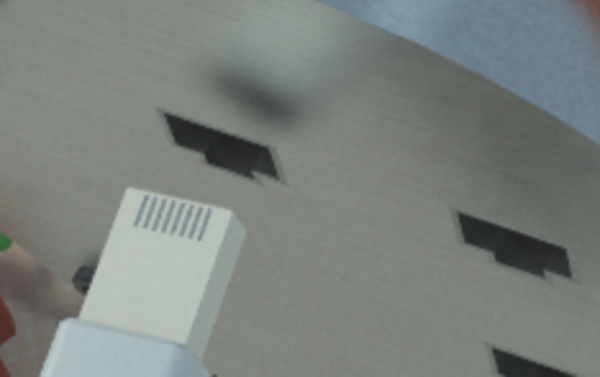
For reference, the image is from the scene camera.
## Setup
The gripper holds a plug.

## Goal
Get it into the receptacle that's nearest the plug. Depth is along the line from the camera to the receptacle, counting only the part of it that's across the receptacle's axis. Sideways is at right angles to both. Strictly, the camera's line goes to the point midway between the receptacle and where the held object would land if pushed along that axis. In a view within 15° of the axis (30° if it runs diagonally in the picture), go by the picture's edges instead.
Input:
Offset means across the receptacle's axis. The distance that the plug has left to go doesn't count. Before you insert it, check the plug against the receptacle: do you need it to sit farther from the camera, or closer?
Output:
Closer
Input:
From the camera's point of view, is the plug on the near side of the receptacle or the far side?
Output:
The far side.
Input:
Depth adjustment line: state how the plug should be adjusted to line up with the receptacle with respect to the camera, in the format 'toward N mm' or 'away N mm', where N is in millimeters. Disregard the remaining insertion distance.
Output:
toward 1.2 mm
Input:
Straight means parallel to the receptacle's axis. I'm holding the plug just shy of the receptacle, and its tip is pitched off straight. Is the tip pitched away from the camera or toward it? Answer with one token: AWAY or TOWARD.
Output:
TOWARD
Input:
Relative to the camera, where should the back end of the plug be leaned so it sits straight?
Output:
Toward the camera
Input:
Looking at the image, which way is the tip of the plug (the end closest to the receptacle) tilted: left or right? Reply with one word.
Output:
left
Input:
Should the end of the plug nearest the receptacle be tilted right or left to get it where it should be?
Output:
right
